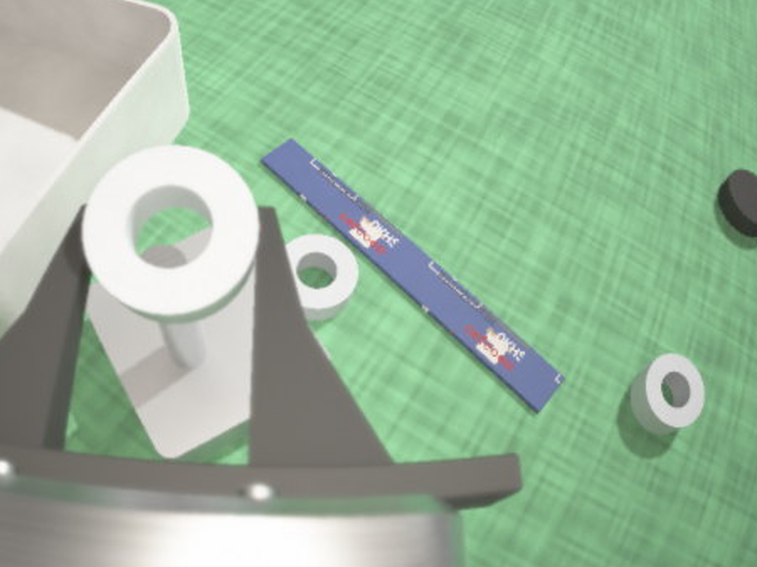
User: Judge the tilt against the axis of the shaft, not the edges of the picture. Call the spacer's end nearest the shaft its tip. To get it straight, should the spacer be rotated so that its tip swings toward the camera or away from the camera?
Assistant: Toward the camera

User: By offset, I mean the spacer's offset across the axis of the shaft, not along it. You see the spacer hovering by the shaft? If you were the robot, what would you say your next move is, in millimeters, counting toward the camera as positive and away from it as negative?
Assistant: -10.3 mm

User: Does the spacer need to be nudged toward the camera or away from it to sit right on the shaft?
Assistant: Away from it

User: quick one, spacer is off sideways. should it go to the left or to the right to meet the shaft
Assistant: to the left
